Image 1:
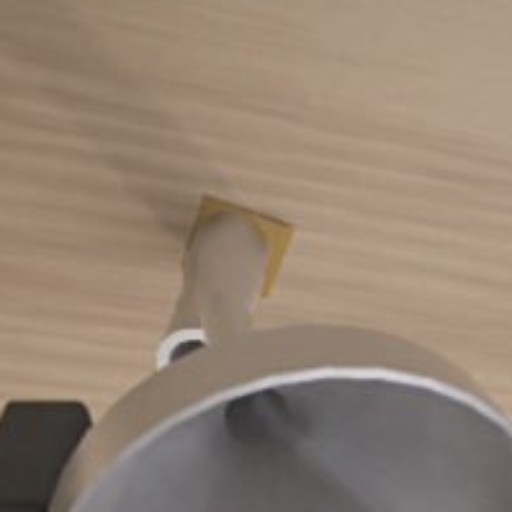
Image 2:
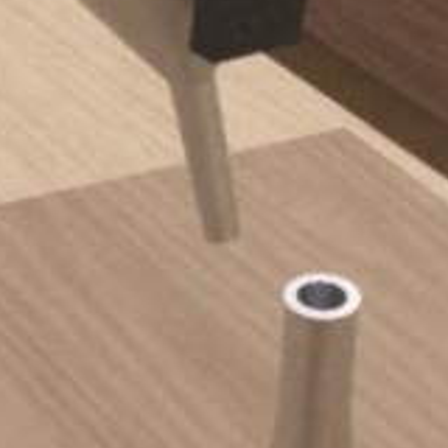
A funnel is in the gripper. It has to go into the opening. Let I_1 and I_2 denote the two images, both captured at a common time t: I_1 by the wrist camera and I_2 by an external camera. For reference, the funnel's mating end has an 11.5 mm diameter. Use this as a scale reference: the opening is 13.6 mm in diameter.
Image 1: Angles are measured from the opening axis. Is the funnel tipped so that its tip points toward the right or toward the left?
Its tip points toward the left.
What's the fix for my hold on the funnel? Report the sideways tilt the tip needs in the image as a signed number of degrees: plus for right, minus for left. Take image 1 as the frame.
11°
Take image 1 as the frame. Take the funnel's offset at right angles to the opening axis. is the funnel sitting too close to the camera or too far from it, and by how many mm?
too close to the camera, 26.2 mm
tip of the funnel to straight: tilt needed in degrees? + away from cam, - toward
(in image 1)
-9°
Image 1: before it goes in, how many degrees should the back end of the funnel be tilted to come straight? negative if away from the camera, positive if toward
-9°
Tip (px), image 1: (224, 313)
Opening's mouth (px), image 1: (197, 366)
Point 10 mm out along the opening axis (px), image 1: (191, 388)
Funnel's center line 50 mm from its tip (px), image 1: (266, 445)
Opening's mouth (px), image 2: (322, 296)
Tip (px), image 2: (223, 234)
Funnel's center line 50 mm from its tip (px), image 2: (184, 44)
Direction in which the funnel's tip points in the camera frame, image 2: [0.17, 0.86, 0.49]
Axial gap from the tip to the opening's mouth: 22.2 mm
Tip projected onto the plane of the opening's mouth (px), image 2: (220, 309)
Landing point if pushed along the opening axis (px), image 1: (237, 266)
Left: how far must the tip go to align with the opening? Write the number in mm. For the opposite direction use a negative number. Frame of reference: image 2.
-25.1
